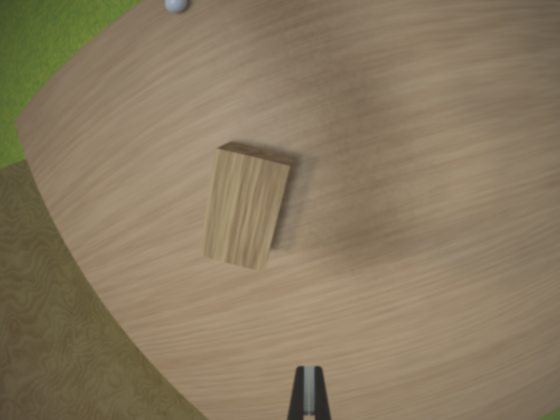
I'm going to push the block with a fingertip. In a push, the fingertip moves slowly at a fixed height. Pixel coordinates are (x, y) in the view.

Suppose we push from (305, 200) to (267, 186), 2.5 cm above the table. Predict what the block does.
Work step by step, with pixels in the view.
In the view, it goes mostly left.
The center of mass is at (246, 205).
The push's line passes above the center of mass.
Pushing left, above the center of mass, turns it counterclockwise.
Answer: It slides, and turns counterclockwise by about 20° (seen from above).
